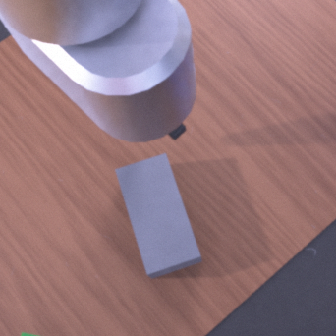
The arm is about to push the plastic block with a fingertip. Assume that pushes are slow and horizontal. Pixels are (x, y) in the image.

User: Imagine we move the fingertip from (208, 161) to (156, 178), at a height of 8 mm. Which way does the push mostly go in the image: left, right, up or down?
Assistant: left

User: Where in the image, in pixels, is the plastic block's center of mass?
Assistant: (158, 215)

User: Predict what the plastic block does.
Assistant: It slides, and turns counterclockwise by about 15° (seen from above).
